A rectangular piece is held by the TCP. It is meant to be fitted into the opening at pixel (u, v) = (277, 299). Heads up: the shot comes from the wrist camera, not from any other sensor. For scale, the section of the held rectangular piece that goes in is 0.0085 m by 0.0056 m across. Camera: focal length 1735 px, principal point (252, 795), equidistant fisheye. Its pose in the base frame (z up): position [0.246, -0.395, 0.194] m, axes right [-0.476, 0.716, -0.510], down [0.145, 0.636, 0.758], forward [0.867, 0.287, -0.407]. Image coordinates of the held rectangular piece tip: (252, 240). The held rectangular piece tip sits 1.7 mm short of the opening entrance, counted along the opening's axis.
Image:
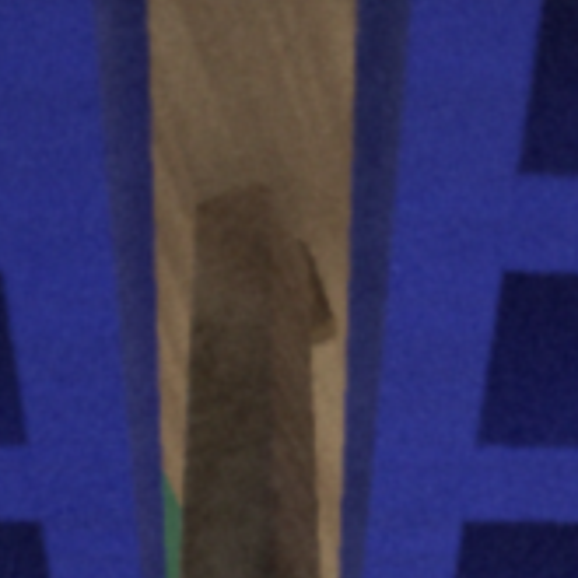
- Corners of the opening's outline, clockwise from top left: (212, 257), (304, 234), (340, 340), (252, 361)
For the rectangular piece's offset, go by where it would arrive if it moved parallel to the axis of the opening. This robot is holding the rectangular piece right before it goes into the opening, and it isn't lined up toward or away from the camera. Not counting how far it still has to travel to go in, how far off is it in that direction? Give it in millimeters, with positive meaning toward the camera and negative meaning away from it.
+6.2 mm
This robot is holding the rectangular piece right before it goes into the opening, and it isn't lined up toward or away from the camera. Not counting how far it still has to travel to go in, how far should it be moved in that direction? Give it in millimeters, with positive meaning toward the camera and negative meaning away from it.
-6.2 mm
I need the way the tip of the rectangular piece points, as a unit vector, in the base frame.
[0.43, -0.32, -0.85]
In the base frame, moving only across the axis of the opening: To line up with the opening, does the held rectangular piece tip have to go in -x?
No
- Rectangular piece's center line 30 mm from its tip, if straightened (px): (252, 535)
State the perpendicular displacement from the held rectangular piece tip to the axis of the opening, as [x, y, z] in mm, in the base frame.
[3.9, 5.1, 0.0]
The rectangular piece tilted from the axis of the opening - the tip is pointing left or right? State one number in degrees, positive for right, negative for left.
0.0
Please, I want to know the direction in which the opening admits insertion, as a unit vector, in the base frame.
[0.43, -0.32, -0.85]
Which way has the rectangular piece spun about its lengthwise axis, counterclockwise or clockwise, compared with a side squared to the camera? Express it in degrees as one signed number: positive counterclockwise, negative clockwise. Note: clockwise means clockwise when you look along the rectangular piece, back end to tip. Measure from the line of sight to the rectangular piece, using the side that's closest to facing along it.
+21.2
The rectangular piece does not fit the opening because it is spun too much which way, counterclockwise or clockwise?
counterclockwise
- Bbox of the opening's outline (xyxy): [212, 234, 340, 361]
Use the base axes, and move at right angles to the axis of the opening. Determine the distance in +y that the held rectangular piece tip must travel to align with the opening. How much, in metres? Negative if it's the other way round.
+0.0051
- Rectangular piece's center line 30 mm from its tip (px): (252, 535)
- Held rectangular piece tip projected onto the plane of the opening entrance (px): (252, 227)
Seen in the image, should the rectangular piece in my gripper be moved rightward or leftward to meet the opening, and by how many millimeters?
Rightward, 1.7 mm
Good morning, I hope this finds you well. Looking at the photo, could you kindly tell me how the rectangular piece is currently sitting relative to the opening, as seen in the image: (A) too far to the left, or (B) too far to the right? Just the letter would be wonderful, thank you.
A
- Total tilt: 0.0 degrees
